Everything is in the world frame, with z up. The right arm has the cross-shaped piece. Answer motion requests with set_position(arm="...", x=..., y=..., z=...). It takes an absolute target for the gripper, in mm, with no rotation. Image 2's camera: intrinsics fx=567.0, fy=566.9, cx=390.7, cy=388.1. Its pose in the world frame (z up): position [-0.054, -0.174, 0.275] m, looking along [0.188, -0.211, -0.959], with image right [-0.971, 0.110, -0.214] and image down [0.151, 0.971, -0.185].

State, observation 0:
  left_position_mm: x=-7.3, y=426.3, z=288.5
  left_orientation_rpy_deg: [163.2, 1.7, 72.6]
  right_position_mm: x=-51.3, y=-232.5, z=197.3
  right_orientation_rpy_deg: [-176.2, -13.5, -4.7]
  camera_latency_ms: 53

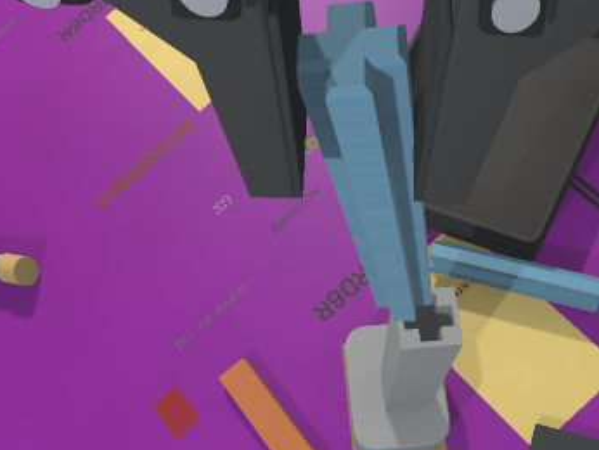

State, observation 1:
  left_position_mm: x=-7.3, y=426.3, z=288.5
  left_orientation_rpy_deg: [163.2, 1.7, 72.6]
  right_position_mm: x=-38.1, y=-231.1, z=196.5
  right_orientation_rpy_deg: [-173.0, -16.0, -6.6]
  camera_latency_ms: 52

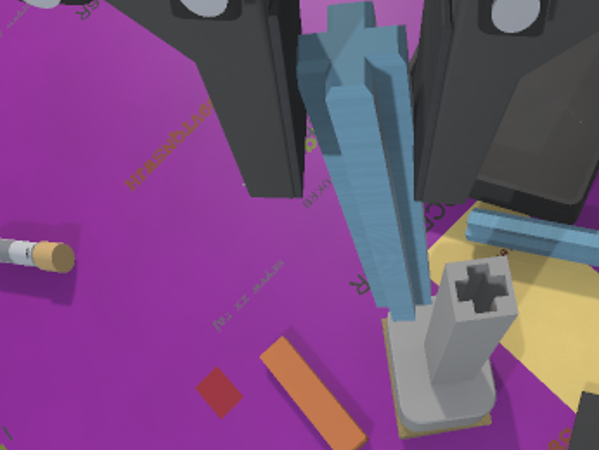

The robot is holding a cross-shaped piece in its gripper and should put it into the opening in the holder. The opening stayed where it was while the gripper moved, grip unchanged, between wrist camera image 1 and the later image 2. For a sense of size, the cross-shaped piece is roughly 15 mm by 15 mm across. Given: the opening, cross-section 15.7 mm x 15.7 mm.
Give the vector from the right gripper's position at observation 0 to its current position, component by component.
x=13.2, y=1.4, z=-0.8

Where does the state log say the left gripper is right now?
x=-7.3, y=426.3, z=288.5
